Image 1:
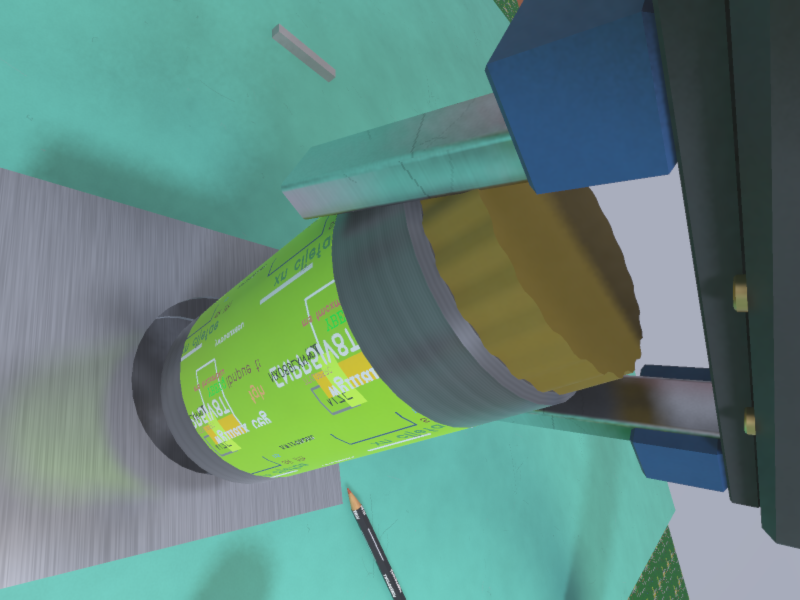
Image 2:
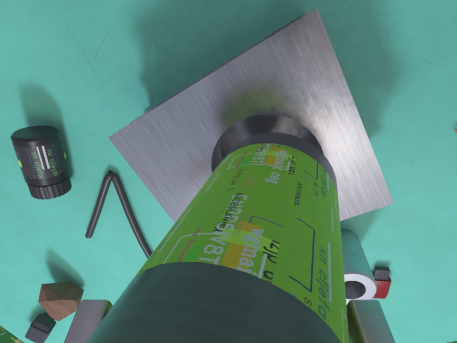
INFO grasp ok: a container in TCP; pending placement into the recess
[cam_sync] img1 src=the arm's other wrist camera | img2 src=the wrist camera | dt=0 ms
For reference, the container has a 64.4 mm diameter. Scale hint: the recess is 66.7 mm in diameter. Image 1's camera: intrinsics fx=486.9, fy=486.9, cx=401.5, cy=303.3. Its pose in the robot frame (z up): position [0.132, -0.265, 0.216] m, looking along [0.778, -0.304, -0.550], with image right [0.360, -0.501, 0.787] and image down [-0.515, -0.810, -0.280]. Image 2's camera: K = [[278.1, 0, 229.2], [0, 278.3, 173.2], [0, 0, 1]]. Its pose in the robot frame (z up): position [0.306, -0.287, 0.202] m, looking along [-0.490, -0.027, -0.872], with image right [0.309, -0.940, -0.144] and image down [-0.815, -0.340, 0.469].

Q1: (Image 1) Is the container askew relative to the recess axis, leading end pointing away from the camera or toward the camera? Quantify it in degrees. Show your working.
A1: If it were straight, the container would be seen about 37° from end-on
It's seen about 32° from end-on
Its rear end leans 37 - 32 = 5° toward the camera, so its leading end points away from the camera
So: 5 degrees away

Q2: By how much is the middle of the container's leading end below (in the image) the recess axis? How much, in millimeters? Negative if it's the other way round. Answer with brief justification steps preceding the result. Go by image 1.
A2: Leading end at x=251, y=390, recess at x=223, y=381
Gap along the axis ≈ 12.5 mm
Pushed straight in, it lands at x=230, y=397
Its miss has a component of 17.1 px down in the image
Scale that way ≈ 2.67 px/mm
Offset = 17.1 / 2.67 = 6.4 mm
So: 6.4

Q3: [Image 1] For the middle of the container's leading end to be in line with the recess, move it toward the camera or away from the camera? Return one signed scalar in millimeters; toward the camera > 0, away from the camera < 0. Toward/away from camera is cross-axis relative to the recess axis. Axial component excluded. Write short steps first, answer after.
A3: Image 1: leading end at x=251, y=390, recess at x=223, y=381
Image 2: leading end at x=275, y=186, recess at x=266, y=169
Let g be the gap along the axis, d the offset away from image 1's camera, and s the offset downward in image 1
s ≈ 6.4 mm
In image 1 it looks 8.0 mm out along the axis: 0.57 g + 0.82 d - 0.02 s = 8.0
In image 2 it looks 8.9 mm out along the axis: 0.46 g - 0.64 d + 0.62 s = 8.9
Solving: g = 12.5 mm, d = 1.3 mm
So: 1.3

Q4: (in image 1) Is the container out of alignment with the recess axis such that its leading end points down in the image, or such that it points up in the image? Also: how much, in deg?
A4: 6 degrees down

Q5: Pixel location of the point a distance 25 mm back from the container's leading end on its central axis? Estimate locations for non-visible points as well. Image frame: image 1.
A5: x=289, y=371

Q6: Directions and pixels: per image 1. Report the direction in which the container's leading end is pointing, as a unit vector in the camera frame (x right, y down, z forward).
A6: [-0.69, 0.37, 0.62]

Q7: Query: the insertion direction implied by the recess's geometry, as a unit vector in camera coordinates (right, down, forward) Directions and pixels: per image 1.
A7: [-0.79, 0.28, 0.55]

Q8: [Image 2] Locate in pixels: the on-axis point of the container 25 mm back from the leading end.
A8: x=267, y=212

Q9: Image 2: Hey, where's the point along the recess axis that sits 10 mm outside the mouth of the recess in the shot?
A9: x=265, y=177

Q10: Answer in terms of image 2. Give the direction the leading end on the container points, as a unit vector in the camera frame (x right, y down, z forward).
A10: [0.29, -0.45, 0.84]

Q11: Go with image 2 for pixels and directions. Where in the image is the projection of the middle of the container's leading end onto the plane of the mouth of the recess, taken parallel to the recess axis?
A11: x=275, y=175
